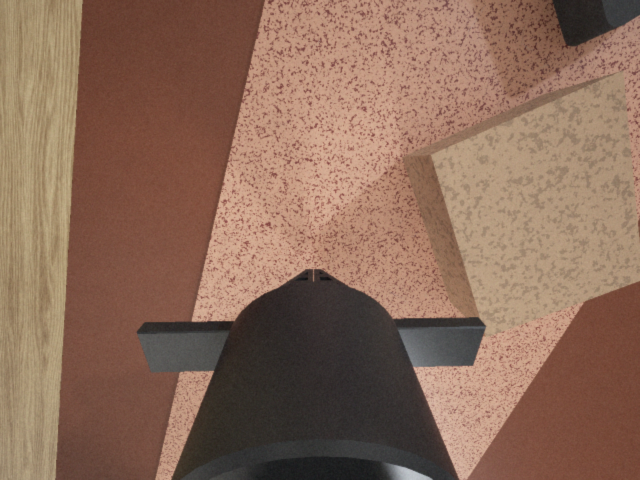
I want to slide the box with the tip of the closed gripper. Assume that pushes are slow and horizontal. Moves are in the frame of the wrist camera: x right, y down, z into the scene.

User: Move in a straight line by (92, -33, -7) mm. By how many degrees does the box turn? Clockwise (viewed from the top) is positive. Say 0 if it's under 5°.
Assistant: 0

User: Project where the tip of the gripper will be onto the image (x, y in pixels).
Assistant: (491, 218)
